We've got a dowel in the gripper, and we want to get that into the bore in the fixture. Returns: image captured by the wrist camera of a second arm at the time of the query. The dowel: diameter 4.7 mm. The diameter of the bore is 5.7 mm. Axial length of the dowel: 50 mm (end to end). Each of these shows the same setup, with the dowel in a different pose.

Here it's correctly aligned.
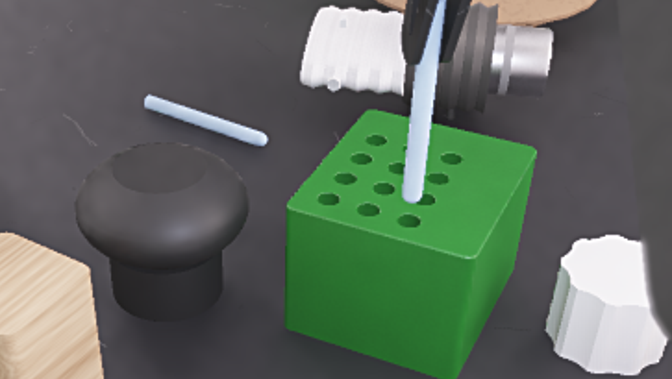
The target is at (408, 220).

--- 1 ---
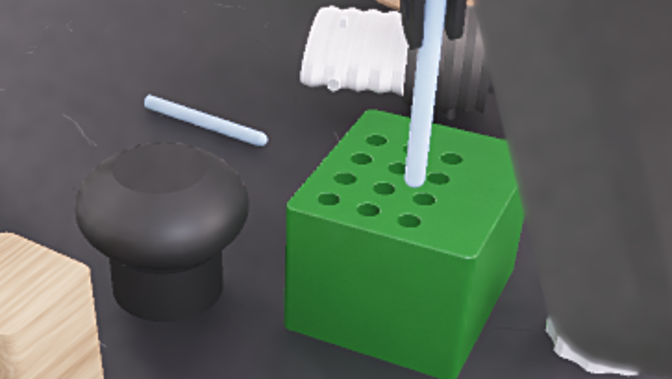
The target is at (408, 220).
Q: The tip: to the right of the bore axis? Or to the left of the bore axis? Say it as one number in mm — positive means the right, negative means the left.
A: 0
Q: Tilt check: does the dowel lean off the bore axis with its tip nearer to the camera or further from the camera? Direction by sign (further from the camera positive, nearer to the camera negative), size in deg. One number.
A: 0.1
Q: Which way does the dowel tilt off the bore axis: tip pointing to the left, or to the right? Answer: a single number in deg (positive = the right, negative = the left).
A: 0.1
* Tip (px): (413, 185)
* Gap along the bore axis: 10 mm

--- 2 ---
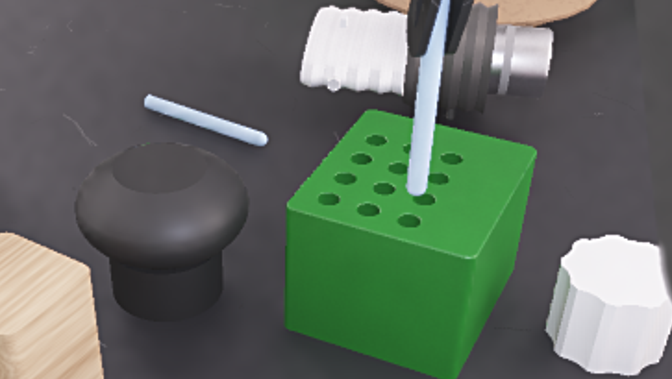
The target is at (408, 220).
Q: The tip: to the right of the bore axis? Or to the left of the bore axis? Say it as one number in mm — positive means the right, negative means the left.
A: 1
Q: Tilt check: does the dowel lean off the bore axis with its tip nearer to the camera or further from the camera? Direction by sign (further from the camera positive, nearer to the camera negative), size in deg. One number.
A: 0.0
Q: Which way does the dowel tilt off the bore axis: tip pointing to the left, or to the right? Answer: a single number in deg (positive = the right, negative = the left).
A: 0.0
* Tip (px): (415, 194)
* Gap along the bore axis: 7 mm

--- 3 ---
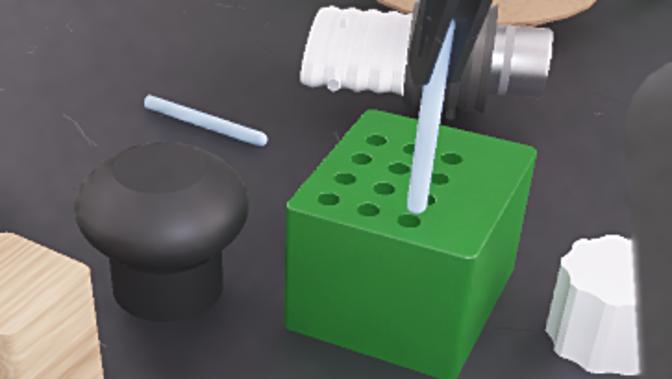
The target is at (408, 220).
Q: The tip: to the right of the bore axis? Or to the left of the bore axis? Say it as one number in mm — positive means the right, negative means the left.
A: 1
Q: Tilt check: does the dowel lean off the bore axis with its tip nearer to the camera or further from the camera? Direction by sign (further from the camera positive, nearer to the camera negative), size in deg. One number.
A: 4.1
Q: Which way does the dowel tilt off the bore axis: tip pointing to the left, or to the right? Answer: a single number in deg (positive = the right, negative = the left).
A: -1.3
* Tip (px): (415, 211)
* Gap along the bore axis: 1 mm

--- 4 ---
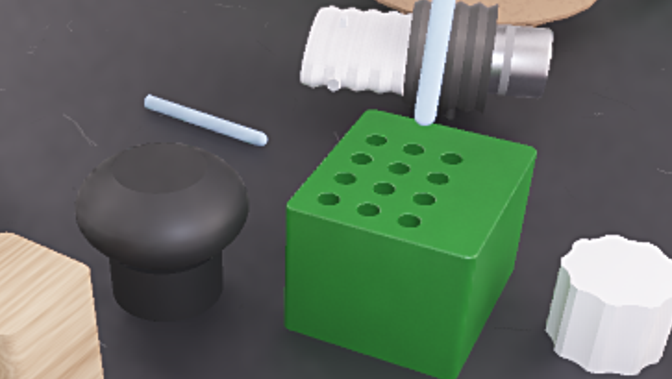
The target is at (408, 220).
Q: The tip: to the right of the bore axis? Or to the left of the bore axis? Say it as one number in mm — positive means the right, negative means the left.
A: 1
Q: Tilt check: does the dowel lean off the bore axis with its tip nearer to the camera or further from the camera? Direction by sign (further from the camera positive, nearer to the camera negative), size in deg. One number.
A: -3.4
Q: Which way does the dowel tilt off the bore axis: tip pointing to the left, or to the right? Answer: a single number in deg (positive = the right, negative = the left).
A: -2.4
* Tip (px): (423, 124)
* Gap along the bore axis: 27 mm

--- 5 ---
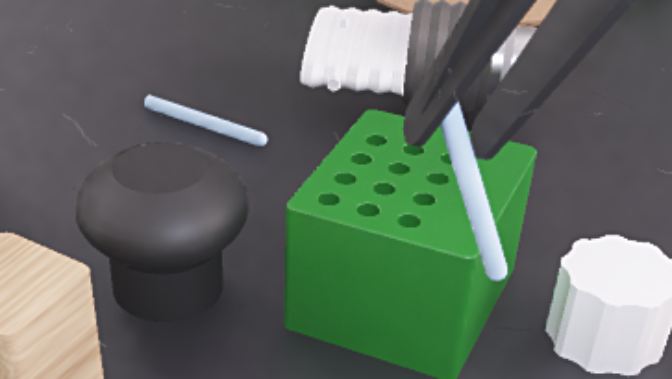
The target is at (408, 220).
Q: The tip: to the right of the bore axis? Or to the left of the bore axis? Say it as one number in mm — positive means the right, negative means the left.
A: 22
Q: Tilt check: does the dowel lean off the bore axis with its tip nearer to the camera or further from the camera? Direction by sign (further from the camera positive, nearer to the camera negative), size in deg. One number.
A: 8.4
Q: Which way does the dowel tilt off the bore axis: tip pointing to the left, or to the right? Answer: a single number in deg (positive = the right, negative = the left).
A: 19.8
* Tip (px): (498, 277)
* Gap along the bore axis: 0 mm
